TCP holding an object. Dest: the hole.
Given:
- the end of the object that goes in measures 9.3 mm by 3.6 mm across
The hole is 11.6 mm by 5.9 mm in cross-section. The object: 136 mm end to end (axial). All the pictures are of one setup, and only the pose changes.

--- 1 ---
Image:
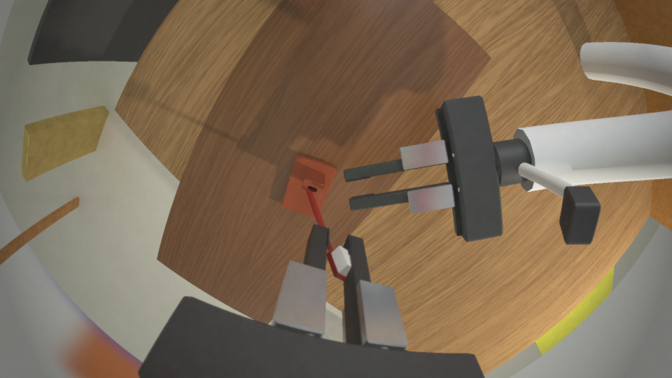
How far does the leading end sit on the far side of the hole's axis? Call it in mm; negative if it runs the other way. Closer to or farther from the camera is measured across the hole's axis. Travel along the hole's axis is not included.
1.3
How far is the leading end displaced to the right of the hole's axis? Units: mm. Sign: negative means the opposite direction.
-3.8
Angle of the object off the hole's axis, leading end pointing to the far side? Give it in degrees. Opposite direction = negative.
-2
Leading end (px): (308, 189)
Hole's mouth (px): (312, 189)
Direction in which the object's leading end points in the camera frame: [-0.26, -0.47, 0.84]

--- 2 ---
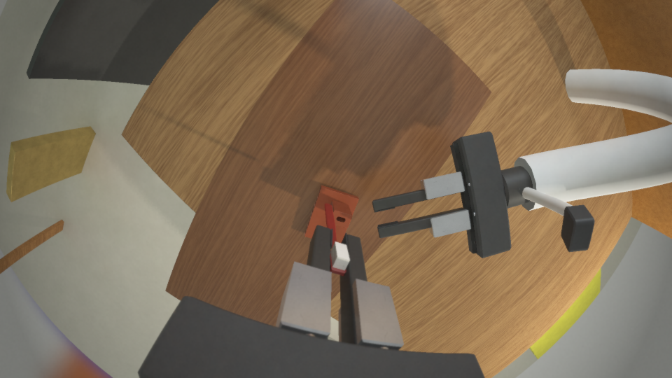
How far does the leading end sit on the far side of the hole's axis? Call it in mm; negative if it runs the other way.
-22.3
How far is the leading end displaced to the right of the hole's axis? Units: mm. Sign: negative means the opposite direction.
-11.6
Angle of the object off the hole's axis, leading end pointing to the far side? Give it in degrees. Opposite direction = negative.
0
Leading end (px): (328, 204)
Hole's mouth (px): (340, 219)
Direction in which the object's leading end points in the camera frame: [-0.07, -0.30, 0.95]

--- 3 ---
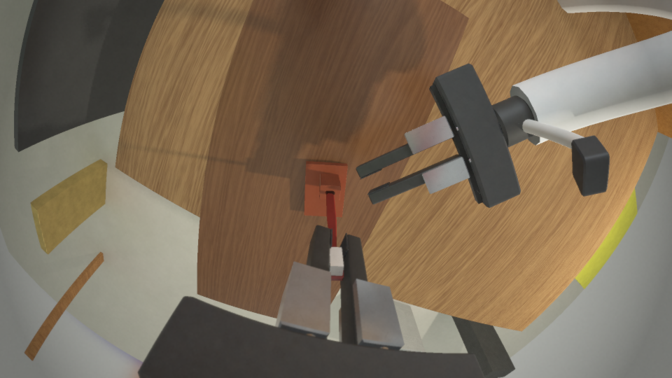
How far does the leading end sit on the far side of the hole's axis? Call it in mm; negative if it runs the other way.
0.8
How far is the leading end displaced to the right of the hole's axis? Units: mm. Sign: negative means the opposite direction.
-0.1
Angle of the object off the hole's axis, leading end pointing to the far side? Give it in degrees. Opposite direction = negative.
0
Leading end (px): (330, 194)
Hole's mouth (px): (330, 193)
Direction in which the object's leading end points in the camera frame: [-0.05, -0.43, 0.90]

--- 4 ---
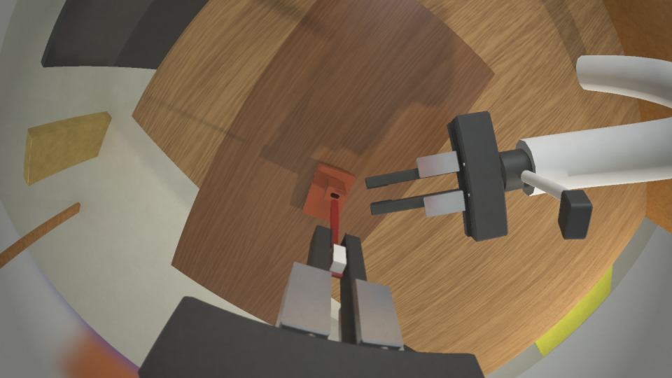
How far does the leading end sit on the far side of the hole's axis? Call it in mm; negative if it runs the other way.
0.0
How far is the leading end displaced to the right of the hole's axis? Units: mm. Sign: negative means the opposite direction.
0.0
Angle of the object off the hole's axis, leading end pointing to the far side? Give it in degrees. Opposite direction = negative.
0
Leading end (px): (334, 200)
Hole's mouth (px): (334, 195)
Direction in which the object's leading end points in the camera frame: [0.00, -0.35, 0.94]

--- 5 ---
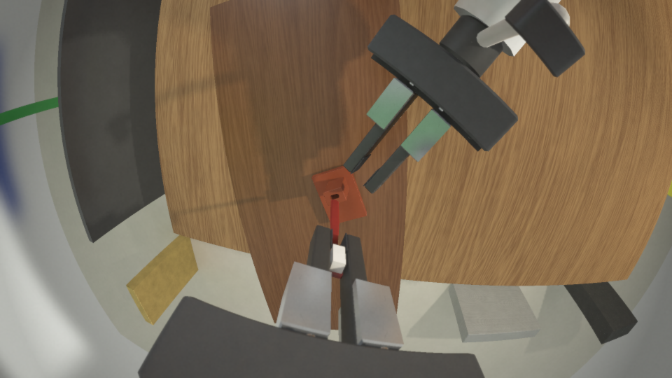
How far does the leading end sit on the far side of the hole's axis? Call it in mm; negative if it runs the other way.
1.1
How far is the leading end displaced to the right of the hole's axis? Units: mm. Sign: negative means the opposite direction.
1.7
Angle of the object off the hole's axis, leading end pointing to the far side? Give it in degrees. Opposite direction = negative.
5
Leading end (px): (334, 200)
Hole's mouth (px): (334, 196)
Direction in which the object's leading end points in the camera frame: [0.00, -0.35, 0.94]

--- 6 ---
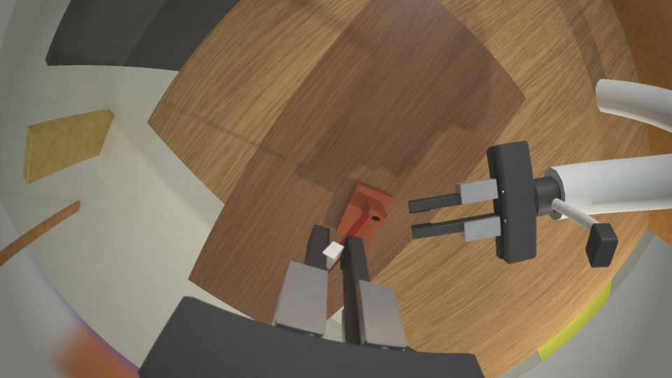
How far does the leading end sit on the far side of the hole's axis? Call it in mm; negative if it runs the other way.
-11.8
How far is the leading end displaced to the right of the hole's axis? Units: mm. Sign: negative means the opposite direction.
-7.7
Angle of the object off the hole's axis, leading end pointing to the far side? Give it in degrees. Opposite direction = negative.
14
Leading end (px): (367, 214)
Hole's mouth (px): (375, 218)
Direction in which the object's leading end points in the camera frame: [0.35, -0.20, 0.91]

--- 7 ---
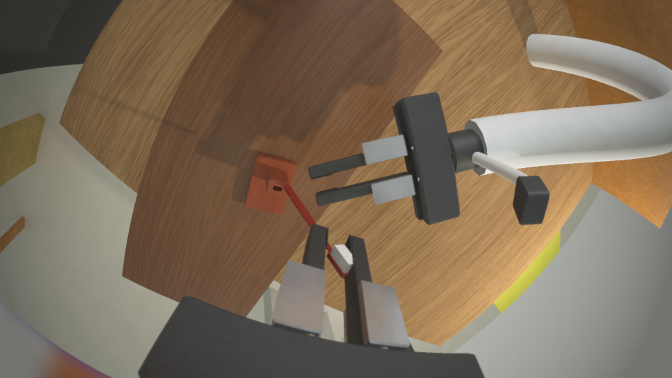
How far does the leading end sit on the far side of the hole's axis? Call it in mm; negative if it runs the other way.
-8.2
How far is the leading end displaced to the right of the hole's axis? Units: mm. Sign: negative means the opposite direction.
10.0
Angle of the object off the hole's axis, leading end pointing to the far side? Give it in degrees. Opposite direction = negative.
-7
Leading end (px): (286, 185)
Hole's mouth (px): (277, 188)
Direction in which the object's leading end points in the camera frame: [-0.47, -0.50, 0.72]

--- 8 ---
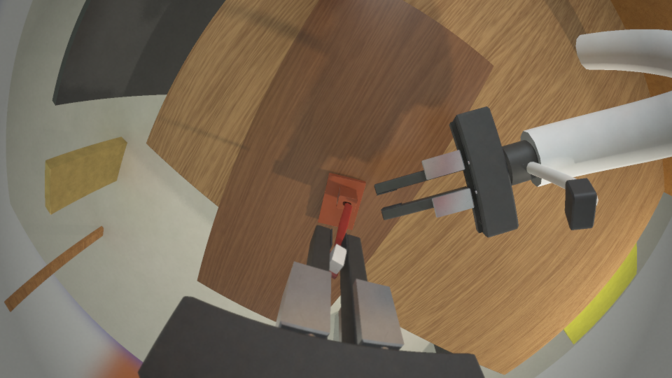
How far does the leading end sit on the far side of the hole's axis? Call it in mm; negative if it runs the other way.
-8.6
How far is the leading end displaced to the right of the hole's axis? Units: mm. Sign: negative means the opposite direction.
2.7
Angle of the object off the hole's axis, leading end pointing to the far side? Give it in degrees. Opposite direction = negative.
2
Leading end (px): (349, 204)
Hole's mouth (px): (346, 204)
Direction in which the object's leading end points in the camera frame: [0.15, -0.31, 0.94]
